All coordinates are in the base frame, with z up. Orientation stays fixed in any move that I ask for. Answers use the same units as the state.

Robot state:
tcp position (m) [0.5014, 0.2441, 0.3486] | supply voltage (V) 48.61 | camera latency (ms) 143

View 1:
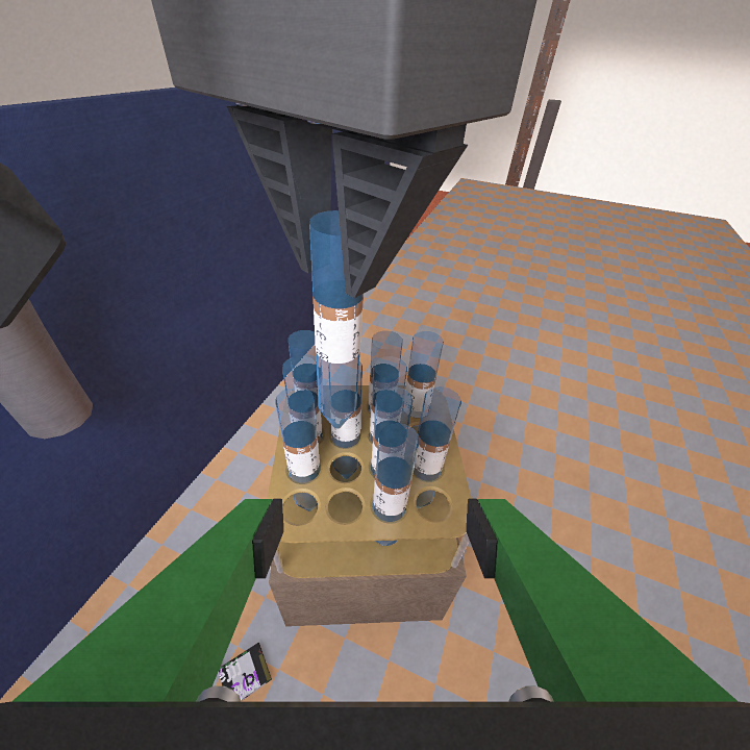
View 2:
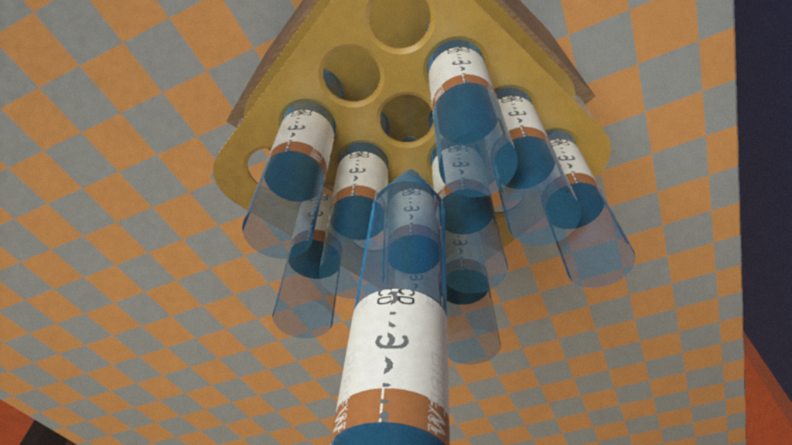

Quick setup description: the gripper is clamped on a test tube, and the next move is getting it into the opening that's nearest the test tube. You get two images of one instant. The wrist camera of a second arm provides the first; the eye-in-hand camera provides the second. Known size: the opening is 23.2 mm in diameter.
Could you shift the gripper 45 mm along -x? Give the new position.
[0.4564, 0.2441, 0.3486]
